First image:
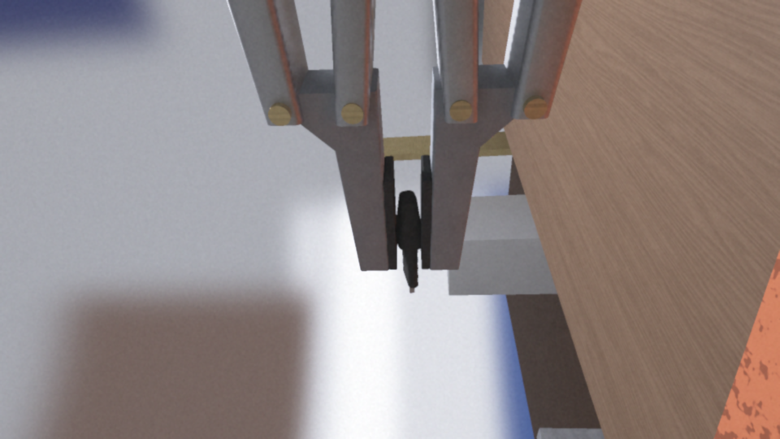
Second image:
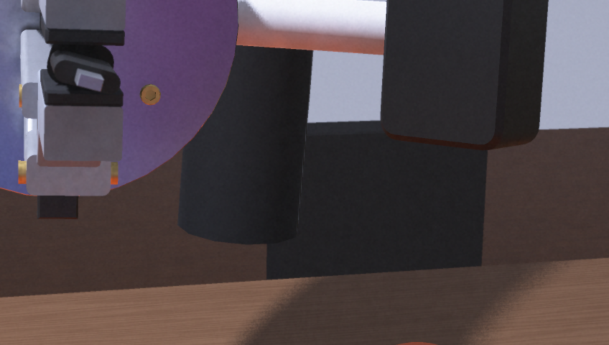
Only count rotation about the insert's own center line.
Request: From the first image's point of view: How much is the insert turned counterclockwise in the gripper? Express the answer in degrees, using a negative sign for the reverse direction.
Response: 14
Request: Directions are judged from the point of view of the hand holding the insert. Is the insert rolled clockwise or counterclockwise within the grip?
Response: counterclockwise
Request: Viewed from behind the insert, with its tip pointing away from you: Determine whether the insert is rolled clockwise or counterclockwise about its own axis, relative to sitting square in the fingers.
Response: counterclockwise
